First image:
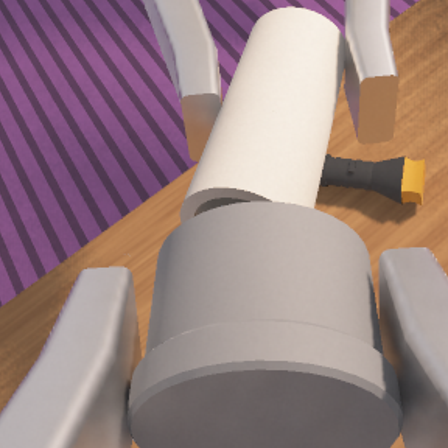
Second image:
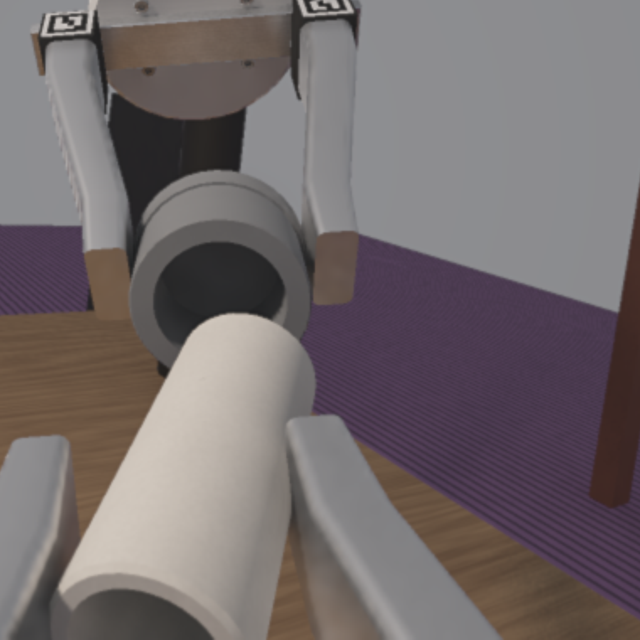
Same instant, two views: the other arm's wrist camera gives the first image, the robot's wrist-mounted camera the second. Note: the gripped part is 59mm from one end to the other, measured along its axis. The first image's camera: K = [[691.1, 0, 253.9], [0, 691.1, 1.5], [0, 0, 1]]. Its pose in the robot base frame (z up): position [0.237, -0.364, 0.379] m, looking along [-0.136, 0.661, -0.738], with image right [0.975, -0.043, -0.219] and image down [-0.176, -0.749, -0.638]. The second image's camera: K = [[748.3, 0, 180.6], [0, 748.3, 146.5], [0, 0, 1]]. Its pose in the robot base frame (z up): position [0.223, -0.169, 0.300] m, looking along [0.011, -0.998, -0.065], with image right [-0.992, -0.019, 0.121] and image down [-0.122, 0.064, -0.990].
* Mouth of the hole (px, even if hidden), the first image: (263, 266)
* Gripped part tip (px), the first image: (241, 230)
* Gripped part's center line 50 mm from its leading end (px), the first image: (292, 66)
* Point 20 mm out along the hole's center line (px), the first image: (262, 175)
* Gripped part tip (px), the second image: (246, 375)
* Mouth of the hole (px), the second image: (219, 303)
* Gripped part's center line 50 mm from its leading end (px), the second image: (167, 596)
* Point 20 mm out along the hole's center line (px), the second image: (220, 357)
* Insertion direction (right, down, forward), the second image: [0.04, -0.27, 0.96]
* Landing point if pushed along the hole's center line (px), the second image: (243, 339)
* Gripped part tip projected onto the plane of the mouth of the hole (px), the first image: (240, 292)
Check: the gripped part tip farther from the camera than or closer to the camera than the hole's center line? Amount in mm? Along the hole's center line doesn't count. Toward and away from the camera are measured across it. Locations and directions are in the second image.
Farther, 8.2 mm
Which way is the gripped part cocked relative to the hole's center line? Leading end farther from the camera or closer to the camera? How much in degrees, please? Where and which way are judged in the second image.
Closer, 1°
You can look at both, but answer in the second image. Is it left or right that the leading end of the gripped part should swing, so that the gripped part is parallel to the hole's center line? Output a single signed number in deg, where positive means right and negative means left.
-14
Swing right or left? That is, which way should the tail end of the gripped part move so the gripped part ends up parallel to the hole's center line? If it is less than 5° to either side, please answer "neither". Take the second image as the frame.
Right
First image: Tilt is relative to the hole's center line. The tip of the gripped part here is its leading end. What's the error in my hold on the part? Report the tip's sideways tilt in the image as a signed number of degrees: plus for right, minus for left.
-14°
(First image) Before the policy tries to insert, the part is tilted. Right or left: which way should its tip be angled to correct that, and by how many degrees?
Right, 14 degrees
